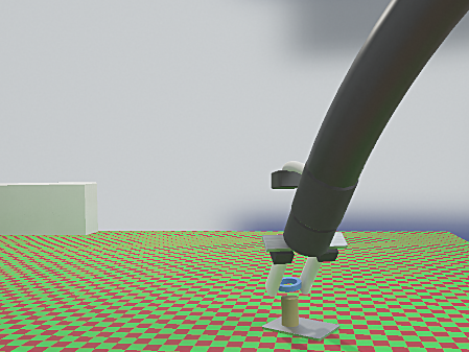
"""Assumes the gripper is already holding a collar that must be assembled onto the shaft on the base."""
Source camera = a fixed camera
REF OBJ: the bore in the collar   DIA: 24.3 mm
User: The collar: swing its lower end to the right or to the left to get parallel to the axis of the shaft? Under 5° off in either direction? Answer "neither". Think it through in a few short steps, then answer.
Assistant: Lower end at (288, 287)
10 mm back along its center line: (288, 280)
If it were straight, that would be at (288, 279)
The difference has a component of 0.4 px to the left
At about 0.75 px/mm, that's 0.4 / 0.75 = 0.5 mm
Its back end leans asin(0.5 / 10) = 3° that way, so its lower end points to the right
Answer: neither
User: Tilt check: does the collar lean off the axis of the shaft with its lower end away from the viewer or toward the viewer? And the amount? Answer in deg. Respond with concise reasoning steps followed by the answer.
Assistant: If it were straight, the collar would be seen about 76° from end-on
It's seen about 68° from end-on
Its back end leans 76 - 68 = 8° toward the viewer, so its lower end points away from the viewer
Answer: 8° away
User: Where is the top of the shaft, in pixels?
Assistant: (289, 297)
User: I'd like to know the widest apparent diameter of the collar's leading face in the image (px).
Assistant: 26
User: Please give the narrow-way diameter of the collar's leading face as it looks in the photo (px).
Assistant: 10
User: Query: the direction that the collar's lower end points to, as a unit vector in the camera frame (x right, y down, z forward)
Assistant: [0.08, 0.98, 0.16]
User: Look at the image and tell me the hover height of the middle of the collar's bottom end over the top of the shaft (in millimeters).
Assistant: 12.5
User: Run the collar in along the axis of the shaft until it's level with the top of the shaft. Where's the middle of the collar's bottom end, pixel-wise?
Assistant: (288, 296)
